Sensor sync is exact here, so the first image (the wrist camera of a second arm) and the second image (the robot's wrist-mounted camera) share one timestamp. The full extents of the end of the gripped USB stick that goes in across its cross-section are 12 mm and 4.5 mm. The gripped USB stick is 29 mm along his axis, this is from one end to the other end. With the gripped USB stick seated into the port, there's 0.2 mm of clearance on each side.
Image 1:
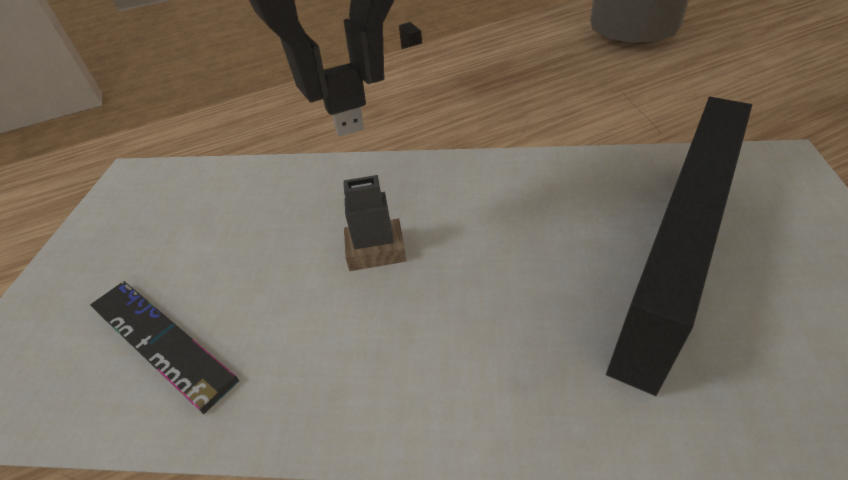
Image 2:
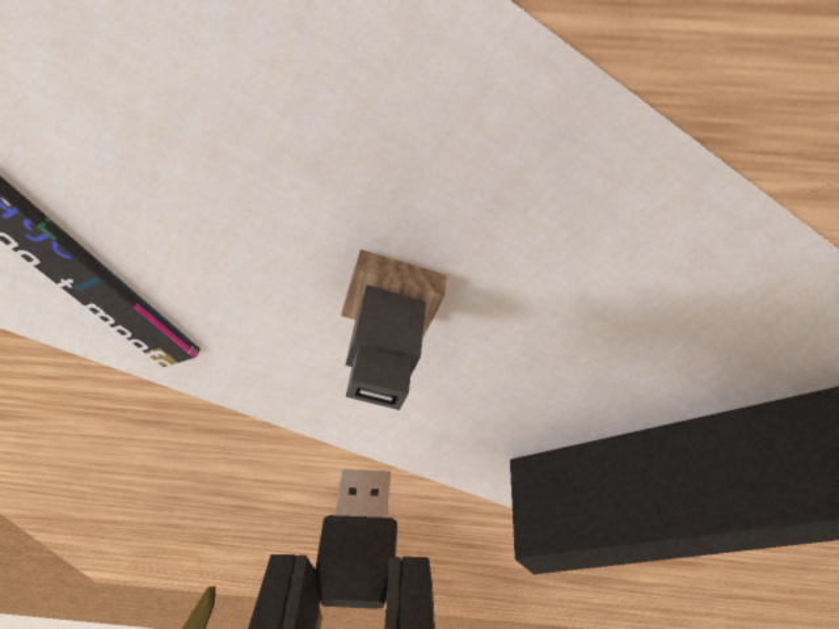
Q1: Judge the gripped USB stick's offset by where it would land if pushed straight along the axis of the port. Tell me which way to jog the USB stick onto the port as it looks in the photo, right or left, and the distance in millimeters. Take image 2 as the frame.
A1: Left, 1 millimeter
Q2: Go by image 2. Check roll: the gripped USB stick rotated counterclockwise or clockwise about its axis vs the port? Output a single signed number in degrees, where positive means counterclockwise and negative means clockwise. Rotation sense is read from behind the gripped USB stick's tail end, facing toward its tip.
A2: +17.4
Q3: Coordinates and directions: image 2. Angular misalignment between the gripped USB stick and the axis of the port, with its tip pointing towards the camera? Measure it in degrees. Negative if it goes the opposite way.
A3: +0.3
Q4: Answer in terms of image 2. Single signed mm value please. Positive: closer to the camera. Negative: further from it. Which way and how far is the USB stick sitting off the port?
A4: 4
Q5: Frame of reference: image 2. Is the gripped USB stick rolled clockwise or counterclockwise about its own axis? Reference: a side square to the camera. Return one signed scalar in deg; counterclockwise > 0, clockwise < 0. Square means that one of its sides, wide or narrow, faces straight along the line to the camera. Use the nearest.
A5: +6.7
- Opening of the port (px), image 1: [361, 183]
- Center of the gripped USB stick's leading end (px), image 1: [350, 130]
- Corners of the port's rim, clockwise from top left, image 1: [348, 182], [373, 177], [374, 184], [348, 188]
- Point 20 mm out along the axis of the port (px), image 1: [353, 148]
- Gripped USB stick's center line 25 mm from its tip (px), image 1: [340, 78]
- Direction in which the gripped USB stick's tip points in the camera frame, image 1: [0.04, 0.70, 0.71]
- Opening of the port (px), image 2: [376, 396]
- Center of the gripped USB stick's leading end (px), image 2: [366, 473]
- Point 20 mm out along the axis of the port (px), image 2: [366, 458]
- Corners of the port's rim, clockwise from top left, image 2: [357, 386], [399, 396], [394, 405], [354, 395]
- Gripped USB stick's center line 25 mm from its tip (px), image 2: [354, 582]
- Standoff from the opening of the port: 26 mm
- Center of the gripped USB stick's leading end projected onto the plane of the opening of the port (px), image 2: [380, 387]
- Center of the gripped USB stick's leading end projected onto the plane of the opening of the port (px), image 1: [360, 177]
